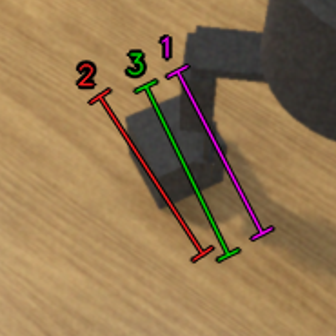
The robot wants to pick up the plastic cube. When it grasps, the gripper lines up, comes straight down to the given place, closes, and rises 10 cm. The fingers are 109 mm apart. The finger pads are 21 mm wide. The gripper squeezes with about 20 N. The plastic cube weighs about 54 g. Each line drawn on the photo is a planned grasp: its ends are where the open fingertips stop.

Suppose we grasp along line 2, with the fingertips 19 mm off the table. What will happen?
It's held firmly, and lifts cleanly.
